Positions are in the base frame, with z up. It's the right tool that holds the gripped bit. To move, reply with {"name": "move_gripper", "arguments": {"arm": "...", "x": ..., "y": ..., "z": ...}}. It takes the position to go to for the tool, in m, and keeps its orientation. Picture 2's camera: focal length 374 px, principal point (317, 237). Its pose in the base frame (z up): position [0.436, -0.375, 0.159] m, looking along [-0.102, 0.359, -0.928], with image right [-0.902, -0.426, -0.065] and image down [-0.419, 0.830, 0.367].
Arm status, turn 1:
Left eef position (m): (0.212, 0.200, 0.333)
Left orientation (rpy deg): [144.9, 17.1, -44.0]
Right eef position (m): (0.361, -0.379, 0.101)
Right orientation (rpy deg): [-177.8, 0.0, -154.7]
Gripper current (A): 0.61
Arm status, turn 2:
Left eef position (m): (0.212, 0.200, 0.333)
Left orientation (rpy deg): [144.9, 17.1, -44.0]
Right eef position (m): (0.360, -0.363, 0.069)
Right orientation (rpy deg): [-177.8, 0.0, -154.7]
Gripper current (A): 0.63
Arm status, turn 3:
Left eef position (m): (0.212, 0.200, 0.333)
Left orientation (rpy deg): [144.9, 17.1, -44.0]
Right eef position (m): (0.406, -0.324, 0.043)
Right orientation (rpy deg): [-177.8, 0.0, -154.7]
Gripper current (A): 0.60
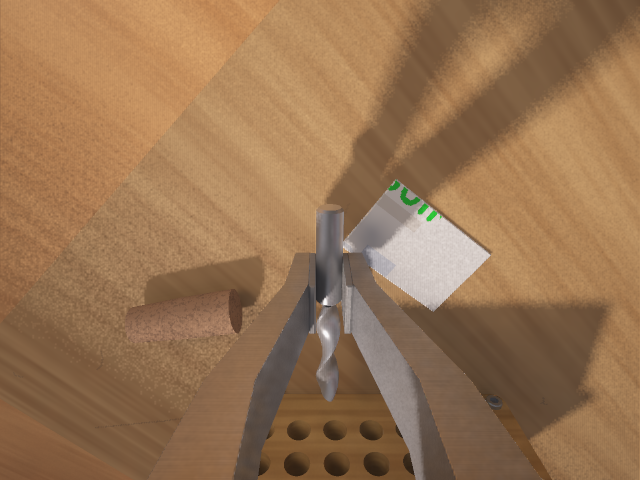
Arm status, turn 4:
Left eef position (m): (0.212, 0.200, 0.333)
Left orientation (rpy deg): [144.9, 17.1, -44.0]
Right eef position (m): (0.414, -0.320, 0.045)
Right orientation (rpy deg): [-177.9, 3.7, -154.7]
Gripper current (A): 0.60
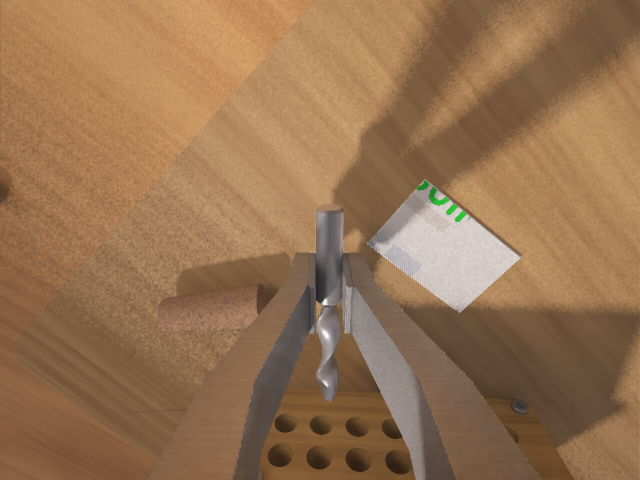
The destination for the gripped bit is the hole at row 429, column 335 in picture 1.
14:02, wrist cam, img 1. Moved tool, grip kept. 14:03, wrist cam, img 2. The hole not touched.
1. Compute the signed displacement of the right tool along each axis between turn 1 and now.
(0.053, 0.059, -0.056)
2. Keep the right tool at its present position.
{"name": "move_gripper", "arguments": {"arm": "right", "x": 0.414, "y": -0.320, "z": 0.045}}
